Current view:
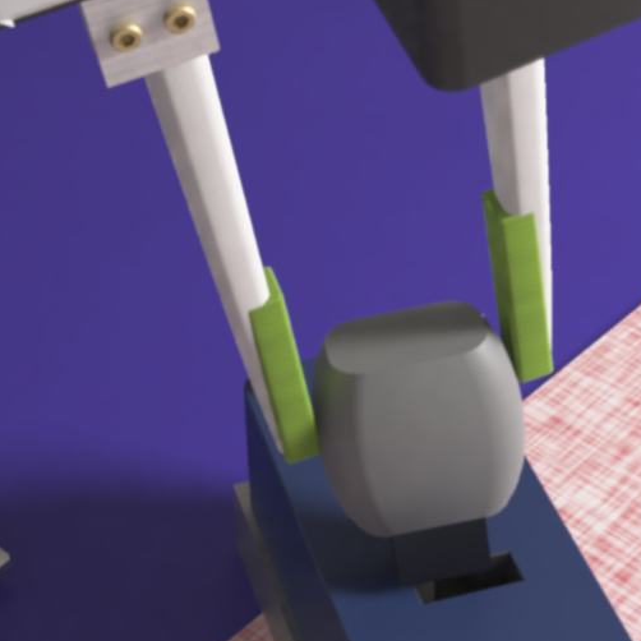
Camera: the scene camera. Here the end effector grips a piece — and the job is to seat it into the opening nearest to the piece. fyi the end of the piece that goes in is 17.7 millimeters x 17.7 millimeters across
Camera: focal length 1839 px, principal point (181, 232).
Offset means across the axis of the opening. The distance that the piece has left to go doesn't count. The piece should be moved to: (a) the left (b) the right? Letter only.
b

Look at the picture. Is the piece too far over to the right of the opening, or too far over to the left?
left

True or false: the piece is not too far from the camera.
True

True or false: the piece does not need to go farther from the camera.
False

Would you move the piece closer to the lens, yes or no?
No

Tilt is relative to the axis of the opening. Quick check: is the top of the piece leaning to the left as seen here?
Yes.

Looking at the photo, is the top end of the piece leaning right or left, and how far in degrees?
Left, 8°

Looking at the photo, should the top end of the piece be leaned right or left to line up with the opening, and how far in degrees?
Right, 8°

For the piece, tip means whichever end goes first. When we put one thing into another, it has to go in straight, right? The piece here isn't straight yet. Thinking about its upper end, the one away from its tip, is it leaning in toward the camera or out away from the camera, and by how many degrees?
Out away from the camera, 5 degrees.

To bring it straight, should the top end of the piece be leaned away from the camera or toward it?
Lean it 5 degrees toward the camera.

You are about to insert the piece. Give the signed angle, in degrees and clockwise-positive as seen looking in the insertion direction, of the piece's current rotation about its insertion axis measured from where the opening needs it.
+8°
